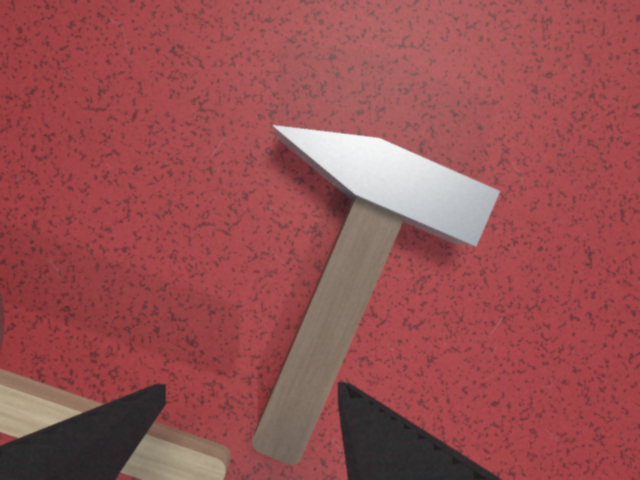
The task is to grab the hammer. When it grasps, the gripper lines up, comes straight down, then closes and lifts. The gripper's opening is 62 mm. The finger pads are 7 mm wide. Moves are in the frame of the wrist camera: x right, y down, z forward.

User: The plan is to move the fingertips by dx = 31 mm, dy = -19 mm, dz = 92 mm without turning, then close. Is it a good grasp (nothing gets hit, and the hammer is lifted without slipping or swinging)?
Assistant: No.

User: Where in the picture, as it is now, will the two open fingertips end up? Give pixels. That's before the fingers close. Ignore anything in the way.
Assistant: (277, 303) and (385, 303)

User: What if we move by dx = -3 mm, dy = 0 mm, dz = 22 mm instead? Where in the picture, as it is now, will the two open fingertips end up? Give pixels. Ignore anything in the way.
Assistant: (178, 375) and (329, 374)

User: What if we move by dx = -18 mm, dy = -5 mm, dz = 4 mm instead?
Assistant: (121, 375) and (288, 373)
